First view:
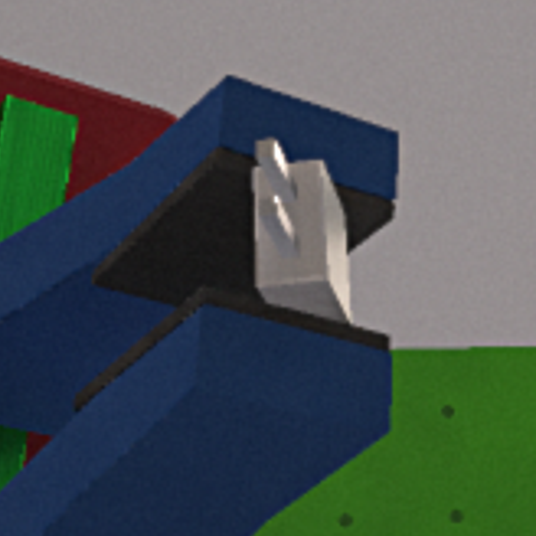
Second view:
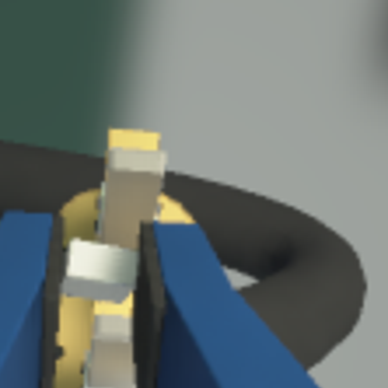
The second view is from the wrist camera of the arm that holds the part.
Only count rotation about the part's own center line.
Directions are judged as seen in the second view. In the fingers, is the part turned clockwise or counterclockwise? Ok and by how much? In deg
4.8° clockwise
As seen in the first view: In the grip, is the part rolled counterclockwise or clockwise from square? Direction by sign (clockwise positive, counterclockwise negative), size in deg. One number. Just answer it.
-4.8
